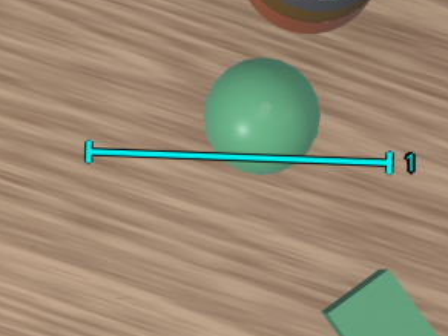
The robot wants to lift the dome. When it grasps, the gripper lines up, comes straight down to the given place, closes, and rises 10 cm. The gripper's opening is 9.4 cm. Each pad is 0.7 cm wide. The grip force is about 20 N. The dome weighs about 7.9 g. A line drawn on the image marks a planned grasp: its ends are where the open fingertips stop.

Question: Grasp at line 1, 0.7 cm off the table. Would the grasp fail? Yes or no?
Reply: Yes
